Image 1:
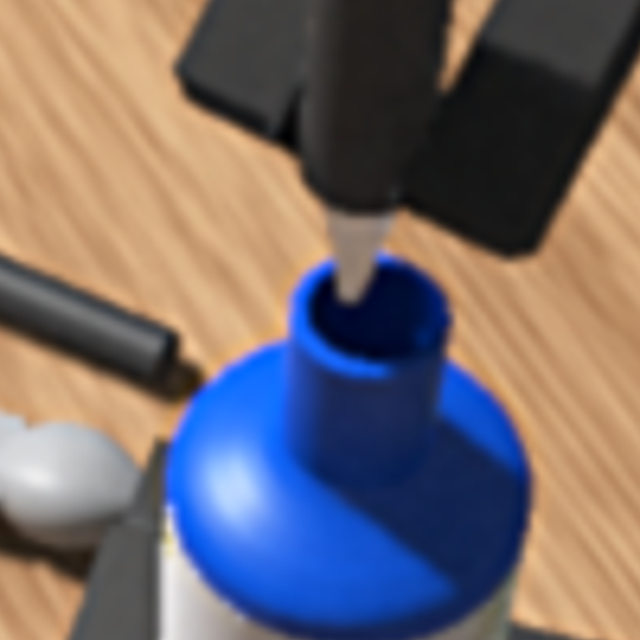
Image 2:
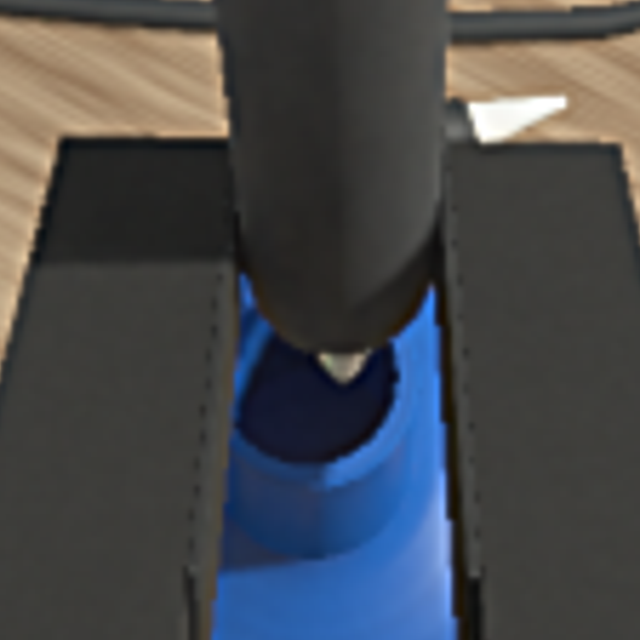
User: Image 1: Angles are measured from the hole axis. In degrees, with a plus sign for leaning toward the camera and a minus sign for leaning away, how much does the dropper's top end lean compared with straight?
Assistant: +2°

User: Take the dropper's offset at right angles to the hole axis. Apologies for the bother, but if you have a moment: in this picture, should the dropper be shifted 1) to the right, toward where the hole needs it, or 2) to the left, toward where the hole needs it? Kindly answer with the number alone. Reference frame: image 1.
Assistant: 1

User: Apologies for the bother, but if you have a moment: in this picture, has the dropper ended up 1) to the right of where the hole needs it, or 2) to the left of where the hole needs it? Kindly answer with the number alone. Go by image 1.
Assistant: 2

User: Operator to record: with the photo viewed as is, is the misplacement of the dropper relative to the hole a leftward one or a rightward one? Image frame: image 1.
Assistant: Leftward

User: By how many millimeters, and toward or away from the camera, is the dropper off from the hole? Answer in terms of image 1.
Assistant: 1 mm away from the camera.

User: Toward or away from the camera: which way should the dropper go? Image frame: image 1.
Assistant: Toward the camera

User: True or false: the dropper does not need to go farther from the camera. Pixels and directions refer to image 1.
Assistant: True
